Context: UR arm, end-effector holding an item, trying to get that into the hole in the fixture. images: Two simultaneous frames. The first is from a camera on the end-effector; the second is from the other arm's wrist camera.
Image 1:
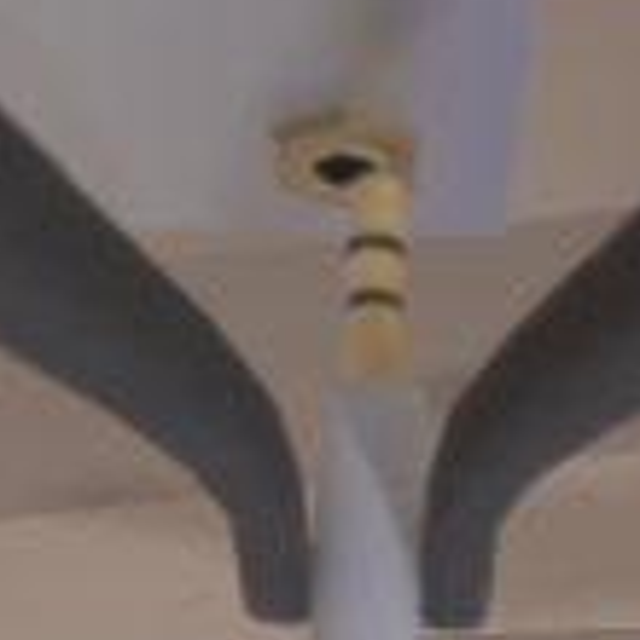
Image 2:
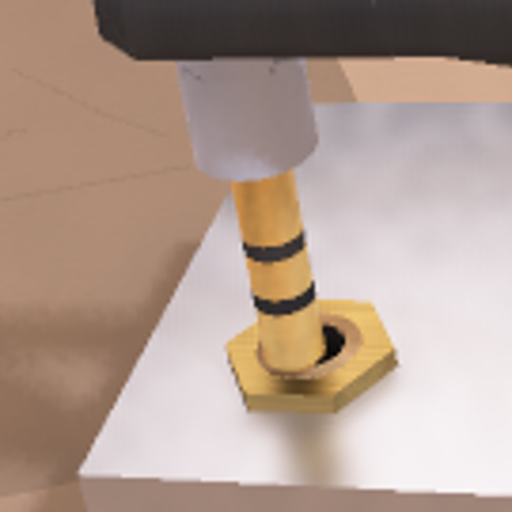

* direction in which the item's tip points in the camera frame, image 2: [0.15, 0.90, 0.41]
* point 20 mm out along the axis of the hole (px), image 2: (246, 46)
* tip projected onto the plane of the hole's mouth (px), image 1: (377, 171)
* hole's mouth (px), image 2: (309, 346)
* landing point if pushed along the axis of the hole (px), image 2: (298, 367)
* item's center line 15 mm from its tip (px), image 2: (253, 131)
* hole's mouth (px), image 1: (345, 169)

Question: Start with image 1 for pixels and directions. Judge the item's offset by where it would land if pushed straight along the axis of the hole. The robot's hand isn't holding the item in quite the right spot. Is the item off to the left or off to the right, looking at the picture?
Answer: It's off to the right.

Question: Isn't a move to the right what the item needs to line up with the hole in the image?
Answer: No
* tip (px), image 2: (296, 359)
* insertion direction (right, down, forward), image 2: [0.17, 0.89, 0.42]
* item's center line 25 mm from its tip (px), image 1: (366, 572)
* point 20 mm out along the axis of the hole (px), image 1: (342, 484)
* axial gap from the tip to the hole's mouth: 0.6 mm
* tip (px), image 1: (377, 180)
